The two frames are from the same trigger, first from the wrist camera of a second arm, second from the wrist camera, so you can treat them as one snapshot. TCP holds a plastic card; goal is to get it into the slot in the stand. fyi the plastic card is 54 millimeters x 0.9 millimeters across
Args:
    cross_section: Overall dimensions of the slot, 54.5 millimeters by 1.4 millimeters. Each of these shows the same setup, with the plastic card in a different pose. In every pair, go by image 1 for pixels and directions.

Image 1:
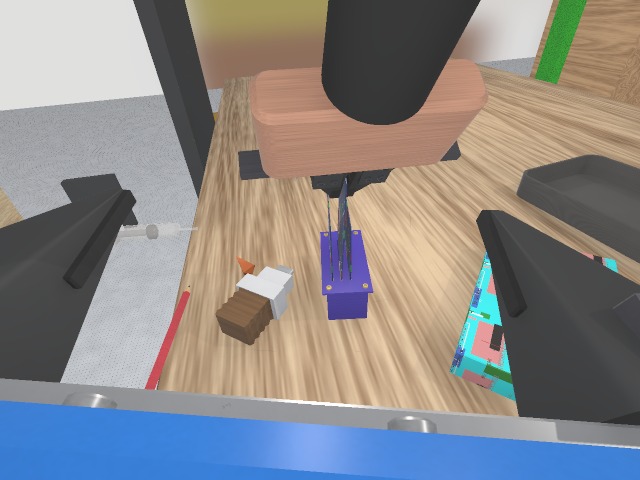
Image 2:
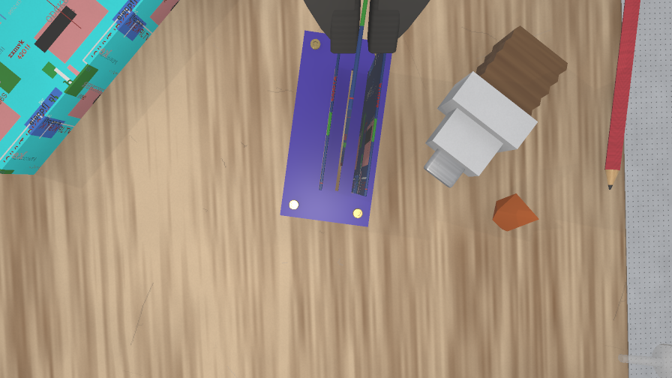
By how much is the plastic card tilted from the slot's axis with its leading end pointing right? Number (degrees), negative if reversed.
-3
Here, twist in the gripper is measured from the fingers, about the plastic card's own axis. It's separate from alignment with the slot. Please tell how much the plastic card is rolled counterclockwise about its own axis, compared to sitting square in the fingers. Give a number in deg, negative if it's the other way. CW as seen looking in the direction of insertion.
-9
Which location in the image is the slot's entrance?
(339, 258)
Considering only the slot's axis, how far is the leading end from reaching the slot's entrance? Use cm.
1.26 cm

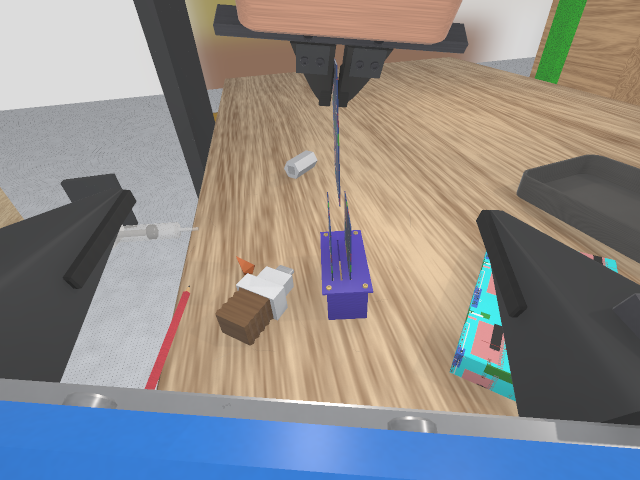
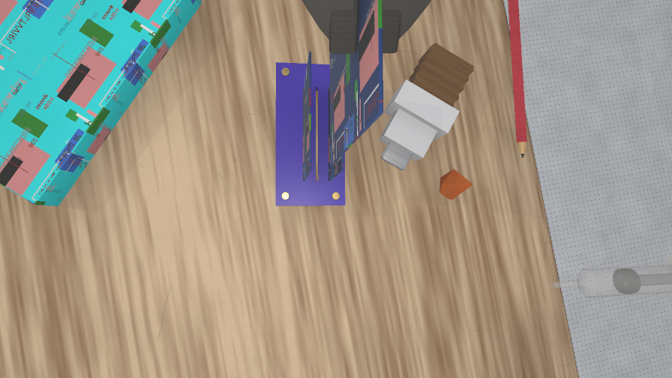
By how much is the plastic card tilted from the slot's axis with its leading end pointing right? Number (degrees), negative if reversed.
0
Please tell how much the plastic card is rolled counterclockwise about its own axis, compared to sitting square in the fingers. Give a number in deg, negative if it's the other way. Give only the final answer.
0
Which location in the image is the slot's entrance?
(339, 258)
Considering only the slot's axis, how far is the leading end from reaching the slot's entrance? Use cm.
6.88 cm
